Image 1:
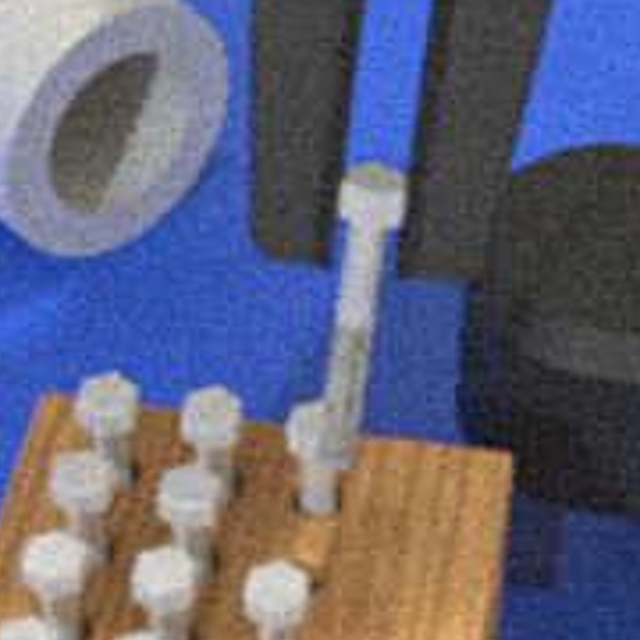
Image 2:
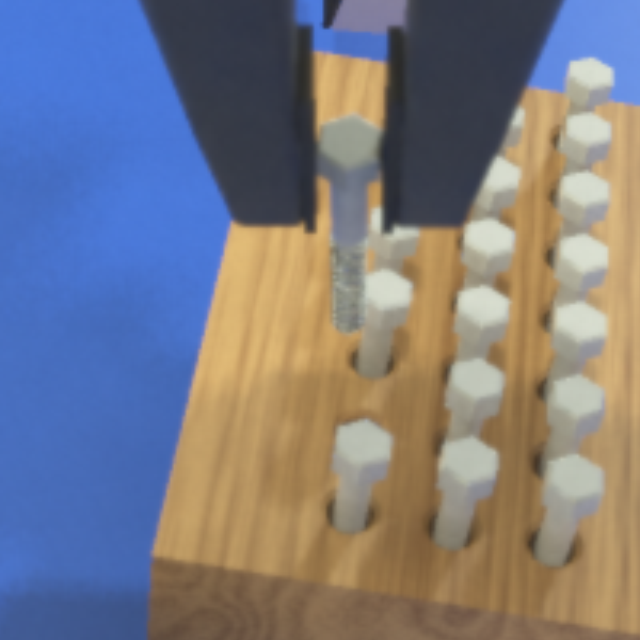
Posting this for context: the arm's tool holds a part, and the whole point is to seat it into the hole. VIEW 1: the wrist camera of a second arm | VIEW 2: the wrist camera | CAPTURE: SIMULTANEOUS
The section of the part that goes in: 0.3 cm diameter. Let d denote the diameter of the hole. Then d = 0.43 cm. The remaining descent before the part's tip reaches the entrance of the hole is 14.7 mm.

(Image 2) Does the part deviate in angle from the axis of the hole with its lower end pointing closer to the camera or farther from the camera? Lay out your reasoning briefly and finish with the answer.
If it were straight, the part would be seen about 43° from end-on
It's seen about 31° from end-on
Its upper end leans 43 - 31 = 12° closer to the camera, so its lower end points farther from the camera
So: farther
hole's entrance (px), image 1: (298, 575)
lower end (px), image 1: (333, 460)
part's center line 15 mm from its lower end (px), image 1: (357, 301)
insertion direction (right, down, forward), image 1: [-0.02, 0.64, 0.77]
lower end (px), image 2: (348, 320)
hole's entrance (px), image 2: (362, 431)
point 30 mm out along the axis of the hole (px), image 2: (407, 194)
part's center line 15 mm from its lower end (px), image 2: (349, 222)
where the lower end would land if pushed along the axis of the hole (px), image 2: (329, 427)
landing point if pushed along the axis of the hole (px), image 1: (333, 578)
